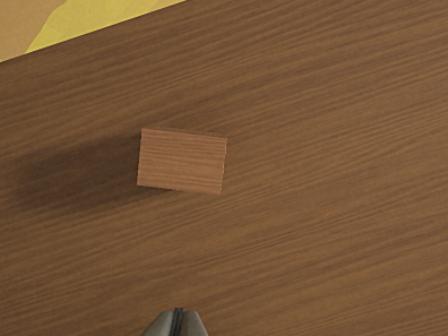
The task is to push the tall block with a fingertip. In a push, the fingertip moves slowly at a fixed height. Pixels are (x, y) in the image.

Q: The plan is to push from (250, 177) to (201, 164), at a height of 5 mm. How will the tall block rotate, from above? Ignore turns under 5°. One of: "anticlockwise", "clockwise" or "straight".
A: clockwise
